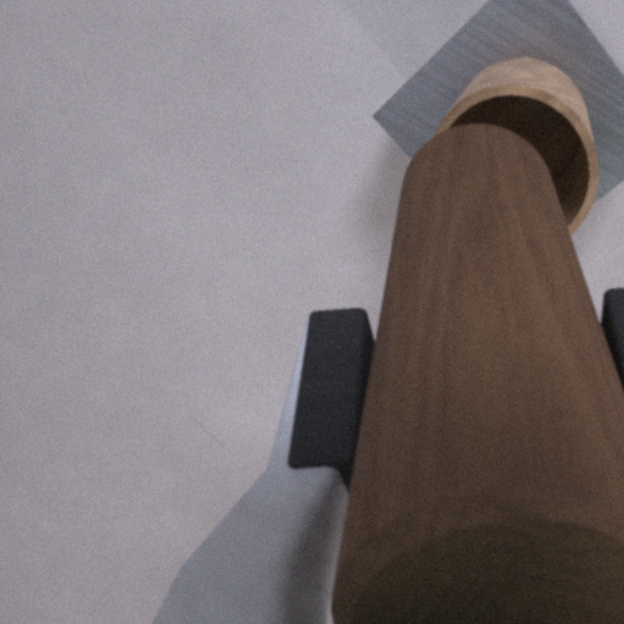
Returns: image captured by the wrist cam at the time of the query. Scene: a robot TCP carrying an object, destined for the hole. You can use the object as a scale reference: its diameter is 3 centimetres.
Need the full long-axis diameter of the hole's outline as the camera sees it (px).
155

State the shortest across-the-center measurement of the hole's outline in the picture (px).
152

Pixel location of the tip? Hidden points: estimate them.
(477, 197)

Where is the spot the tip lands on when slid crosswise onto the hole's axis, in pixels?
(511, 181)

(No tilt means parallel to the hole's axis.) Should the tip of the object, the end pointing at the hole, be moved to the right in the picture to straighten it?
Yes

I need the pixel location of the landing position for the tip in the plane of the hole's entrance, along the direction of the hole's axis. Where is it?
(479, 192)

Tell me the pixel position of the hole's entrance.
(512, 176)

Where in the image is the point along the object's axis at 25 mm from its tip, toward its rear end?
(482, 253)

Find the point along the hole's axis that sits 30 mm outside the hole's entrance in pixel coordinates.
(502, 224)

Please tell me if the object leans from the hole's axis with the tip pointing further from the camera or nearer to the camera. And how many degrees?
3° nearer

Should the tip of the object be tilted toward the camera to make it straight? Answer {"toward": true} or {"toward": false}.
{"toward": false}

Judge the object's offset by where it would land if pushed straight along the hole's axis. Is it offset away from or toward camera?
Away

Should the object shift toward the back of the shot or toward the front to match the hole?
Toward the front

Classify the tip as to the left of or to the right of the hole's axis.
Left

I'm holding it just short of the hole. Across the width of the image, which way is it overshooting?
To the left.
